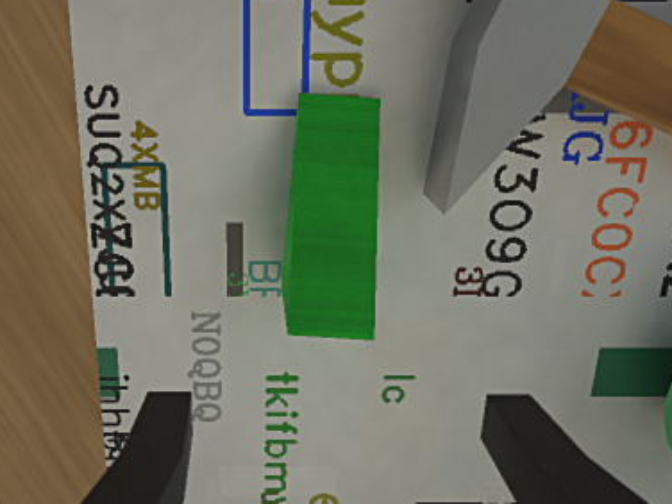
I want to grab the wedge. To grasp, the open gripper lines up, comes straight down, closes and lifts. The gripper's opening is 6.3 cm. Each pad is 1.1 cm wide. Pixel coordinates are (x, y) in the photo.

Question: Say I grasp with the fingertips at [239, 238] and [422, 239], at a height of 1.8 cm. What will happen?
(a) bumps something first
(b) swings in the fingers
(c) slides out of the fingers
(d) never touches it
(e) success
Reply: e
